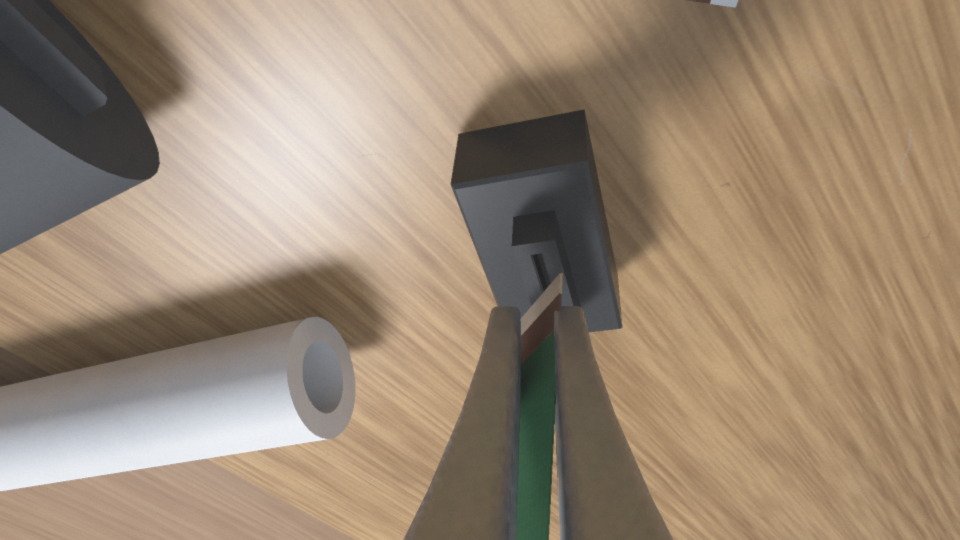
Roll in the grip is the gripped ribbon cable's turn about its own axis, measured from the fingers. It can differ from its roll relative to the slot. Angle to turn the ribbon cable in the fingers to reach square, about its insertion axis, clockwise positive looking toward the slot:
-25°
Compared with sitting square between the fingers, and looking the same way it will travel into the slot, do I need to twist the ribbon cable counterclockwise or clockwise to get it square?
counterclockwise
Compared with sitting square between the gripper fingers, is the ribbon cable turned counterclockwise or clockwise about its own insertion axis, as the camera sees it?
Clockwise
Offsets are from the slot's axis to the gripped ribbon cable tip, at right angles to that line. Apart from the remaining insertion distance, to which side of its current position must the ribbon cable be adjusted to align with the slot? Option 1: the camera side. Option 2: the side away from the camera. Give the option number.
2
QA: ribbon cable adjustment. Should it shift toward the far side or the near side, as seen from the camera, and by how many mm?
Far side, 2 mm
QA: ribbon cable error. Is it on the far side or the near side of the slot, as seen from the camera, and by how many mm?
Near side, 2 mm
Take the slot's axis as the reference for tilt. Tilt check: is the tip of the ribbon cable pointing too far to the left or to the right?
right
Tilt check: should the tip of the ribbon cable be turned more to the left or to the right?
left
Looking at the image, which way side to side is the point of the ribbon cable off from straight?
Right
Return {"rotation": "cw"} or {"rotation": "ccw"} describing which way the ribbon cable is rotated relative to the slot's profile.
{"rotation": "cw"}
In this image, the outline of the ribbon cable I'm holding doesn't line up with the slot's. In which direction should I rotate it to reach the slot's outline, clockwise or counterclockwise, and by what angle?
Counterclockwise, 38°.
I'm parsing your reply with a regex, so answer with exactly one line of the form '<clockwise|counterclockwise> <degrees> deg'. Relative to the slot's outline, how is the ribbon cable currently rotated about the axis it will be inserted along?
clockwise 38 deg
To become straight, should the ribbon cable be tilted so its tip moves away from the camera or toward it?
It should be tilted so its tip moves away from the camera.
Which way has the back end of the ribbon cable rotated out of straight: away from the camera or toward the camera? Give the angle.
Away from the camera, 7°
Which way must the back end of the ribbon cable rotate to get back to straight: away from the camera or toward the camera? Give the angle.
Toward the camera, 7°
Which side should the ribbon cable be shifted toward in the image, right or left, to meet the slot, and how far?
Right, 2 mm
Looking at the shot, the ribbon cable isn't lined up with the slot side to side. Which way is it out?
Left
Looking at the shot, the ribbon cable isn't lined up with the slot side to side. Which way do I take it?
Right
